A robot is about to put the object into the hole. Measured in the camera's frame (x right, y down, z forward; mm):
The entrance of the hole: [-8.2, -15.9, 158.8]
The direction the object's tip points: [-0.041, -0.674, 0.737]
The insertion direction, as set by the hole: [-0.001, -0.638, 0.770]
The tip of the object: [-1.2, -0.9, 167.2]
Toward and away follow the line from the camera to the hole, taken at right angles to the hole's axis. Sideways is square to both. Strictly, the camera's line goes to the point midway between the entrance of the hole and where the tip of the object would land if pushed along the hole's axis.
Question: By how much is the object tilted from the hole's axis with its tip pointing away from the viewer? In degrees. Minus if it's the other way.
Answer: -3
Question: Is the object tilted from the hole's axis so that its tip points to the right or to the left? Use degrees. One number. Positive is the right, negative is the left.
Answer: -2
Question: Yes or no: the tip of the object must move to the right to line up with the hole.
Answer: No
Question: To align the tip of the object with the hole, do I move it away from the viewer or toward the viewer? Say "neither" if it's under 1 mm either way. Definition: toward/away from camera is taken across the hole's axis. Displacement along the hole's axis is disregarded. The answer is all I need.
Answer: Toward
